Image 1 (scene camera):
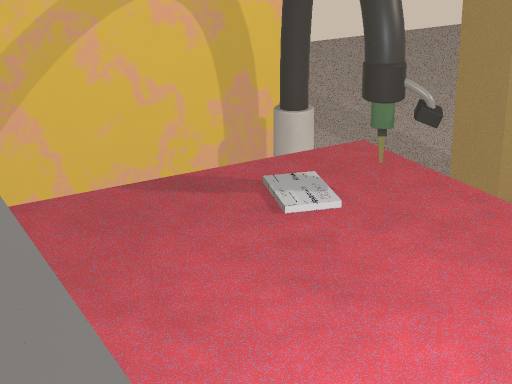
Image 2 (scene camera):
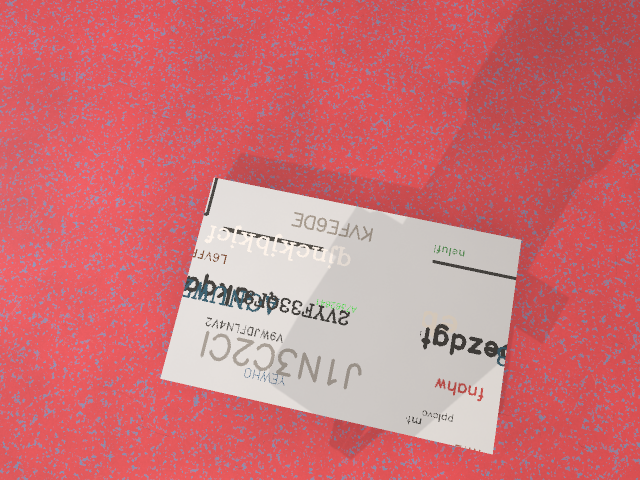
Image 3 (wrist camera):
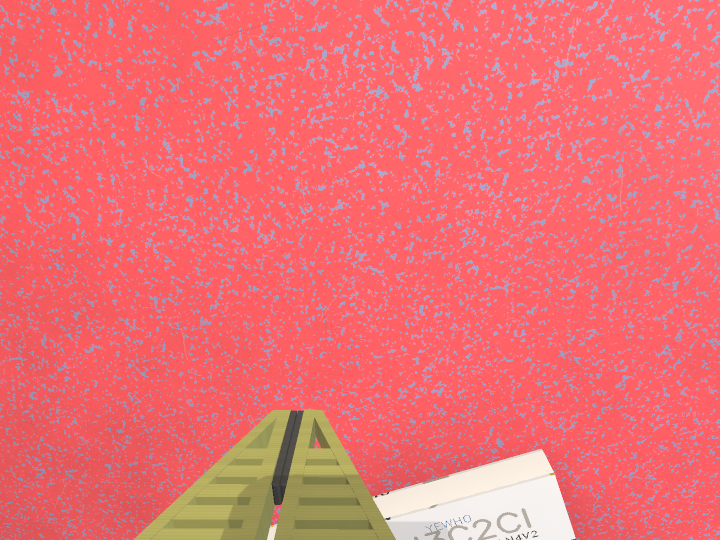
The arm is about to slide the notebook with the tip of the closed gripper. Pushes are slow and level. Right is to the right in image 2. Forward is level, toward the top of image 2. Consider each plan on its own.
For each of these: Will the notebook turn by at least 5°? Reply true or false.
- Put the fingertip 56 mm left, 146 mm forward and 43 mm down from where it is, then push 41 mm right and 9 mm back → false
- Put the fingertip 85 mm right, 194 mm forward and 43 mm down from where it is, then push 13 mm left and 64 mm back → true
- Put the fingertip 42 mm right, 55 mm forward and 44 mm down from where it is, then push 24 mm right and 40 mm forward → true
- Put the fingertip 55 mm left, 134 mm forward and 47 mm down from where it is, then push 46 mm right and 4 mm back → false
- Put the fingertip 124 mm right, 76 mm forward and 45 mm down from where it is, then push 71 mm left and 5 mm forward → true
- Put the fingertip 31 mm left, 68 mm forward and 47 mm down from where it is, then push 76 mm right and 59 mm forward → true
